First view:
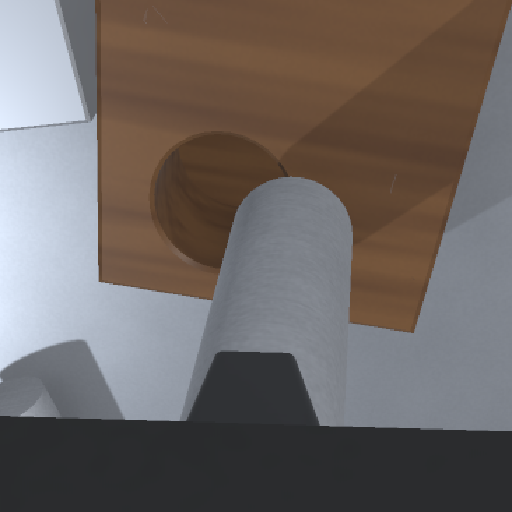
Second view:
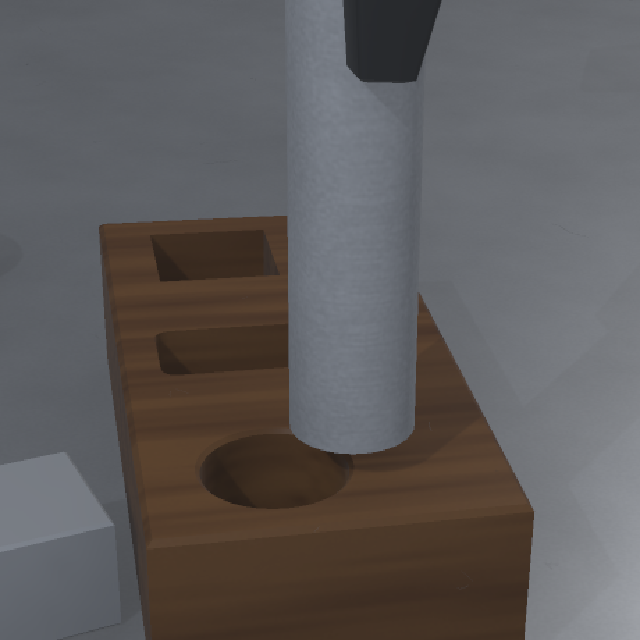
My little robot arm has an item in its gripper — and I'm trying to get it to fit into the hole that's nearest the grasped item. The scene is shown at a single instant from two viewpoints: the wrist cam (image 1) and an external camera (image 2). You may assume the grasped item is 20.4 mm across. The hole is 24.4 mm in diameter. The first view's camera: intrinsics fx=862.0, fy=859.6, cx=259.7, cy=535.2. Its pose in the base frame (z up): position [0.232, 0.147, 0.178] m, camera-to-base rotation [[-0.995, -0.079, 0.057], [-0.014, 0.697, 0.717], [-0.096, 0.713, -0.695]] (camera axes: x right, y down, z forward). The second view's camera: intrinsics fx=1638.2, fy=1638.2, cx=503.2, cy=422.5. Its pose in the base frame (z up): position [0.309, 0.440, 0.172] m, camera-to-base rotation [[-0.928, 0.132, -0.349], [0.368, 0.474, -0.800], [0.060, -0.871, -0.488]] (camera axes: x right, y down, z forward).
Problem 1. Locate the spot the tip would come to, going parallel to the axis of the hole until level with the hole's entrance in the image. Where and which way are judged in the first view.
(294, 218)
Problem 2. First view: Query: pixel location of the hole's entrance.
(222, 207)
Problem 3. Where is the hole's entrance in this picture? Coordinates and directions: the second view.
(275, 466)
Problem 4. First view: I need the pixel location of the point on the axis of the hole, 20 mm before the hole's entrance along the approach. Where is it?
(206, 263)
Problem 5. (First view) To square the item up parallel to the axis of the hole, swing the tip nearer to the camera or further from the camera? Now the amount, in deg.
1.1 degrees nearer
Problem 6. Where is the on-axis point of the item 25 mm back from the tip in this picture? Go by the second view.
(353, 283)
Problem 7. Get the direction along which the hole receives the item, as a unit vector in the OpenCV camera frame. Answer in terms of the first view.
[0.10, -0.71, 0.69]
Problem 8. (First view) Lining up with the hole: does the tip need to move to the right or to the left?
Left
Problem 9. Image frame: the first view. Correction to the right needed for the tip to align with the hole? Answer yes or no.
No
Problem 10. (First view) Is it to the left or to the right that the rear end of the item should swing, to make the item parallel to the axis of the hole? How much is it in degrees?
0.2 degrees right
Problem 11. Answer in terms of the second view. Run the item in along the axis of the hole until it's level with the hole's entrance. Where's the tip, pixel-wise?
(351, 459)
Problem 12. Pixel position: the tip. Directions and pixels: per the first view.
(292, 237)
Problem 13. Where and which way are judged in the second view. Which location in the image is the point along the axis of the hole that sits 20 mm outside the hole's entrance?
(273, 358)
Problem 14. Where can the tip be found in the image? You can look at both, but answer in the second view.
(352, 423)
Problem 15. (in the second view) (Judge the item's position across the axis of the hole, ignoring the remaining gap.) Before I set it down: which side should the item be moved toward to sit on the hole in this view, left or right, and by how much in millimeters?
Left, 13 millimeters
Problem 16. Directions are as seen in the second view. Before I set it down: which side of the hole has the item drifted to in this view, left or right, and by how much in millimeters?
Right, 13 millimeters
